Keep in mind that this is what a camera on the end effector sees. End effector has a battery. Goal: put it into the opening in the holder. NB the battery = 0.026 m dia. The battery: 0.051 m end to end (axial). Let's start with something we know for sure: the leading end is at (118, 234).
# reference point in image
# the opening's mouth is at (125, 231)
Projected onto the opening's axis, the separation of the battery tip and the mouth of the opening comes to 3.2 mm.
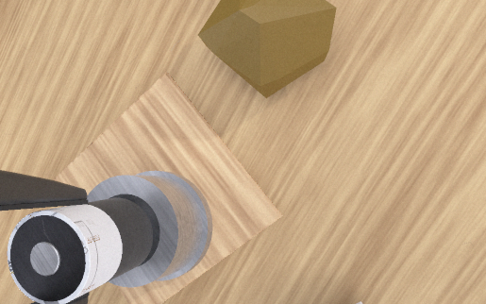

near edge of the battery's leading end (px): (152, 227)
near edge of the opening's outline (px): (159, 224)
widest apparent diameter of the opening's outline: 75 px
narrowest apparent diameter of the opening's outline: 66 px
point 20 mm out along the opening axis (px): (98, 236)
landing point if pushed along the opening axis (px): (122, 233)
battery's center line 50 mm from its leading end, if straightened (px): (35, 250)

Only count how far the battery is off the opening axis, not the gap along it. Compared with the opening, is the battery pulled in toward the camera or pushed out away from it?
Pushed out

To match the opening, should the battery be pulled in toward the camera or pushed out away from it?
Pulled in

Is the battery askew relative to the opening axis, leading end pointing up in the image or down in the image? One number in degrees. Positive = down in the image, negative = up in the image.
-3

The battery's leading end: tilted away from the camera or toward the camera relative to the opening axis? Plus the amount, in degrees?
away, 3°

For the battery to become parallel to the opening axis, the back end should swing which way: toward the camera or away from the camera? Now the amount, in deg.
away, 3°

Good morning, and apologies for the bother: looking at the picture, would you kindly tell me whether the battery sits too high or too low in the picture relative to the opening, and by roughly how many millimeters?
Too low, by 0.7 mm
